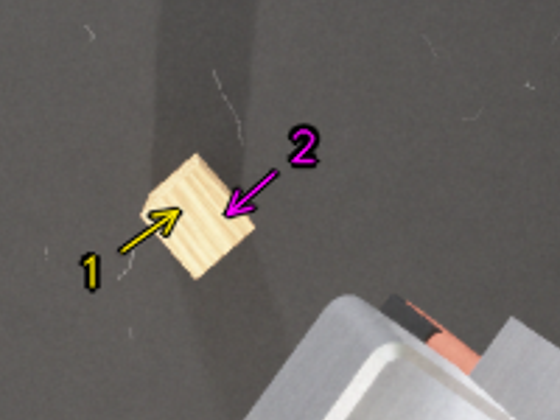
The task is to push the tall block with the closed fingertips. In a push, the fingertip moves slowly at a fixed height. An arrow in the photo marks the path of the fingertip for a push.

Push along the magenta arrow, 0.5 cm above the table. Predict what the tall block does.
It slides, and turns clockwise by about 30° (seen from above).
